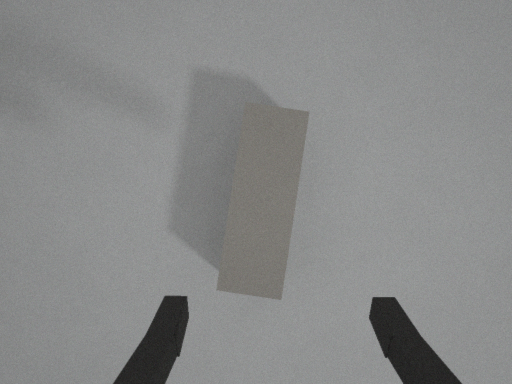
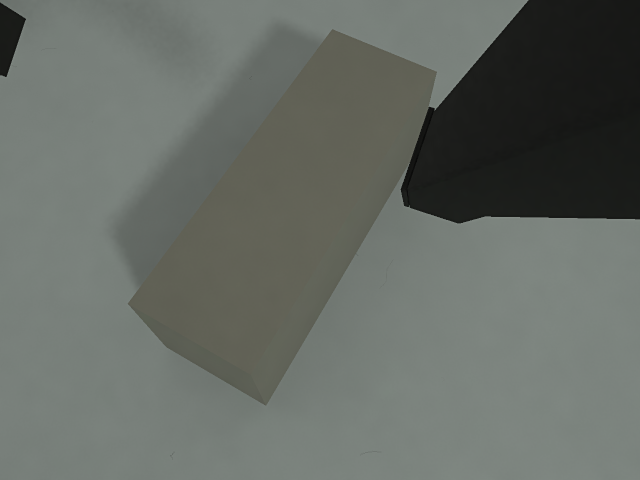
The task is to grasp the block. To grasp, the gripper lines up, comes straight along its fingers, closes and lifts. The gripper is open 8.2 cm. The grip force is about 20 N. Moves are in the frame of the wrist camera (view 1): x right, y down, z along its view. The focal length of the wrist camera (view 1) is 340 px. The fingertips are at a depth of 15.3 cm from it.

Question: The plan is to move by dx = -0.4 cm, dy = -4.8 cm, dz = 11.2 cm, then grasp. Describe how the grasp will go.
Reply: It's held firmly, and lifts cleanly.

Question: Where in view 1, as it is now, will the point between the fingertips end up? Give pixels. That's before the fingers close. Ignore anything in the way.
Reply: (264, 196)

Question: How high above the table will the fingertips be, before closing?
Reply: 3.8 cm

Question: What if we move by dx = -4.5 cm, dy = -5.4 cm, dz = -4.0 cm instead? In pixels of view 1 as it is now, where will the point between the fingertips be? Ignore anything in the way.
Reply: (152, 185)

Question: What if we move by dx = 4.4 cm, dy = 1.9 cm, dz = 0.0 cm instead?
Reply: (377, 348)

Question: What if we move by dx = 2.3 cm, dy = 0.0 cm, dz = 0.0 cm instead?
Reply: (331, 306)

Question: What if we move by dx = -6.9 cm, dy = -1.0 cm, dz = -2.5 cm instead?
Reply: (100, 301)
